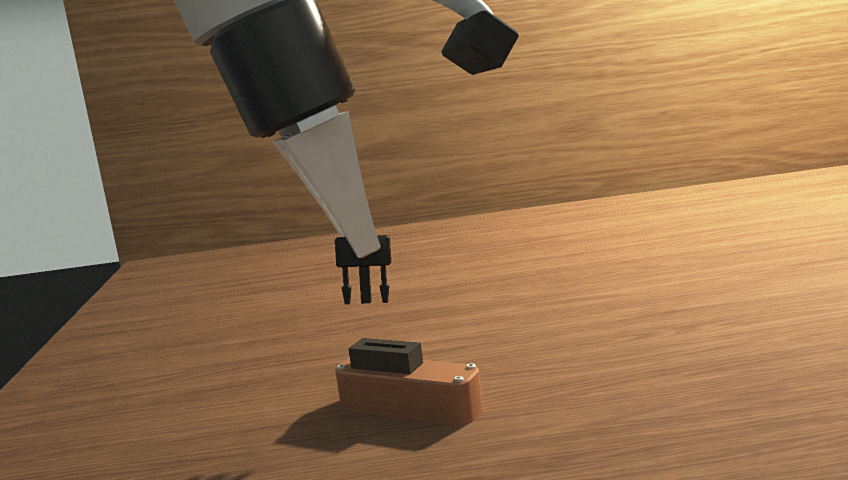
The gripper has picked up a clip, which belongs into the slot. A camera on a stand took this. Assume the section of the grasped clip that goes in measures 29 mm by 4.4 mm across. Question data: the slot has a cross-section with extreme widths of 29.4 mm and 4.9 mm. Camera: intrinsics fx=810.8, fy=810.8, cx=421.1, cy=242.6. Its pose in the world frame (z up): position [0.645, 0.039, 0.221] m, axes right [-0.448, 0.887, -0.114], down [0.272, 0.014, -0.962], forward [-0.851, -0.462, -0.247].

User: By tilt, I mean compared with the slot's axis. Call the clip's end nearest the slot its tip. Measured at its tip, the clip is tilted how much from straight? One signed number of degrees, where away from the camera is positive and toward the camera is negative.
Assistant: -7°

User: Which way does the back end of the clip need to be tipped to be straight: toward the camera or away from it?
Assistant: The back end needs to be tipped toward the camera.

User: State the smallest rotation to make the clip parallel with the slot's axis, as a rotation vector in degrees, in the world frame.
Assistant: [0, 8, 0]

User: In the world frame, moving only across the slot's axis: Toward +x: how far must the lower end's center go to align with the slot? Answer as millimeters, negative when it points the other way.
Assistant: -4.2

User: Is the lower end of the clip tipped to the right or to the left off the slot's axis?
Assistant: left

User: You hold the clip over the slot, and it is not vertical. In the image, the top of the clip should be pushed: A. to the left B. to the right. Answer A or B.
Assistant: A

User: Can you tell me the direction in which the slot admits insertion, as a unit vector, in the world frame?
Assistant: [0.00, 0.00, -1.00]

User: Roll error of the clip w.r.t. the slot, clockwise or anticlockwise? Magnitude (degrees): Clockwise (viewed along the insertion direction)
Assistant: 22° anticlockwise

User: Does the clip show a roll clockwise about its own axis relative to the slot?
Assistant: no

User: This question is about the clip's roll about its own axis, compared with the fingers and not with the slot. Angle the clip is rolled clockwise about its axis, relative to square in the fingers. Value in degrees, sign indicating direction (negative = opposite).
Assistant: 22

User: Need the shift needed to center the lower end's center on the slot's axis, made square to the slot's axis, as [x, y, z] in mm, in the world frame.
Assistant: [-4.2, 6.0, 0.0]

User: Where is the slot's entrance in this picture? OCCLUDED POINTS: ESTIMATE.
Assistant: [384, 345]

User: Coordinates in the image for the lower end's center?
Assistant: [366, 303]

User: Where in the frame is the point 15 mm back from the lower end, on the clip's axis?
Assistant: [364, 278]

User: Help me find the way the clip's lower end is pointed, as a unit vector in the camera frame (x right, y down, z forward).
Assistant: [0.05, 0.99, 0.13]

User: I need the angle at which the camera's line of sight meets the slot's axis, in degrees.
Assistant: 69

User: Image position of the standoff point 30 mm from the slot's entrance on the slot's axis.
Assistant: [378, 299]

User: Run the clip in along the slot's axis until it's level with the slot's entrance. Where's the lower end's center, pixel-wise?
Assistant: [372, 347]

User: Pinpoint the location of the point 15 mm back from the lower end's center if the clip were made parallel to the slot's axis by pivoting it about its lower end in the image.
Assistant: [363, 279]
